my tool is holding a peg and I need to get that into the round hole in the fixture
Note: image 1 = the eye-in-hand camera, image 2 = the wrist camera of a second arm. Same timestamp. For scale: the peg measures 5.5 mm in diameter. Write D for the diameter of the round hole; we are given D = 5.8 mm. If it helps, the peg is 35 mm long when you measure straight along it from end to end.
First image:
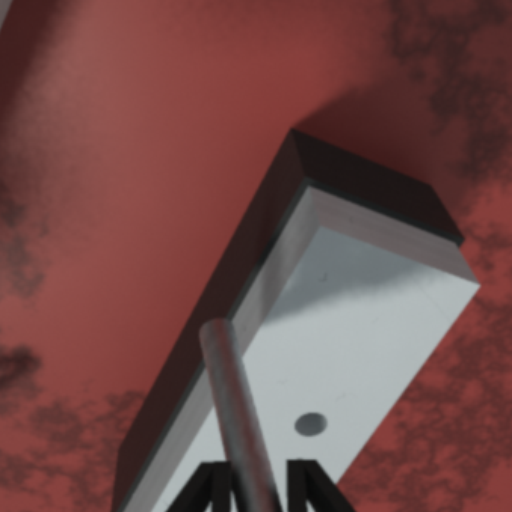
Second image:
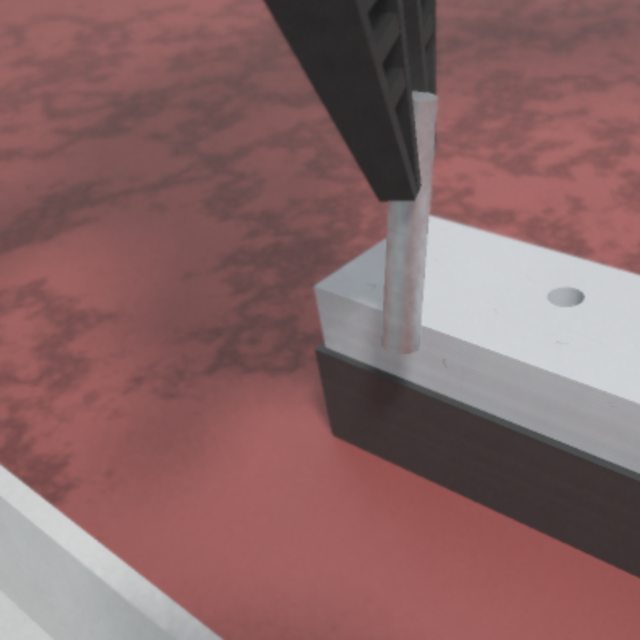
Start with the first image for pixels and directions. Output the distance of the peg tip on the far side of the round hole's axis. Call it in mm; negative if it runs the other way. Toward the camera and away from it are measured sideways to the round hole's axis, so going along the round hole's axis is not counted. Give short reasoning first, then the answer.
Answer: The first image: leading end at (216, 331), round hole at (311, 424)
The second image: leading end at (400, 344), round hole at (565, 296)
Let g be the gap along the axis, d the offset away from the first image's camera, and s the offset to the right in the first image
s ≈ -13.4 mm
In the first image it looks -15.8 mm out along the axis: 0.75 g + 0.66 d + 0.05 s = -15.8
In the second image it looks -23.4 mm across the axis (right is positive): 1.0 d - 0.03 s = -23.4
Solving: g = 0.8 mm, d = -23.8 mm
So: -23.8

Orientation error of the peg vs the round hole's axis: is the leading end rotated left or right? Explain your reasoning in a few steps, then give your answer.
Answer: Leading end at (216, 331)
20 mm back along its center line: (243, 444)
If it were straight, that would be at (220, 434)
The difference has a component of 21.2 px right
At about 7.74 px/mm, that's 21.2 / 7.74 = 2.7 mm
Its tail end leans asin(2.7 / 20) = 8° that way, so its leading end points left
So: left

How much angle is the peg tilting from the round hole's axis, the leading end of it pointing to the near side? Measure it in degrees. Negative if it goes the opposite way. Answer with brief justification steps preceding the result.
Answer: Leading end at (216, 331)
20 mm back along its center line: (243, 444)
If it were straight, that would be at (220, 434)
The difference has a component of 15.1 px to the far side
At about 5.45 px/mm, that's 15.1 / 5.45 = 2.8 mm
Its tail end leans asin(2.8 / 20) = 8° that way, so its leading end points to the near side
So: 8
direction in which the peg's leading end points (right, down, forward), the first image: [-0.24, -0.55, 0.80]
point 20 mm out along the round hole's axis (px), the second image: (567, 175)
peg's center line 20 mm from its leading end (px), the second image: (408, 211)
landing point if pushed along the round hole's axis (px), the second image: (401, 348)
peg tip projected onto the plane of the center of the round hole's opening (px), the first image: (216, 328)

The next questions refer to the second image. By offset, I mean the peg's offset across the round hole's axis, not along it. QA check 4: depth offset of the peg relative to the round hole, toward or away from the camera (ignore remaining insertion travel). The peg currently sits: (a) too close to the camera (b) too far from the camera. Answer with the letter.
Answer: a

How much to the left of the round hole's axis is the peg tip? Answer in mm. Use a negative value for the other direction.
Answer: 24.8
